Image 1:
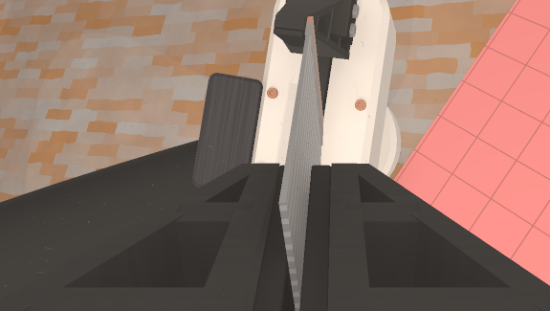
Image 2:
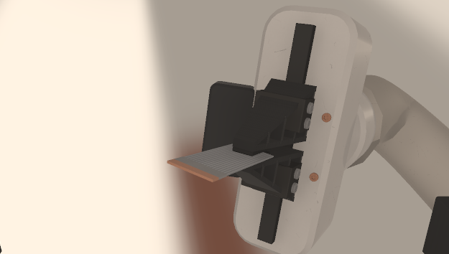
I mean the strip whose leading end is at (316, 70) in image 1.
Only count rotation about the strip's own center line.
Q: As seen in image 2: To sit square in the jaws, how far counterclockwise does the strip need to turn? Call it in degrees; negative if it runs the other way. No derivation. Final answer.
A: 5
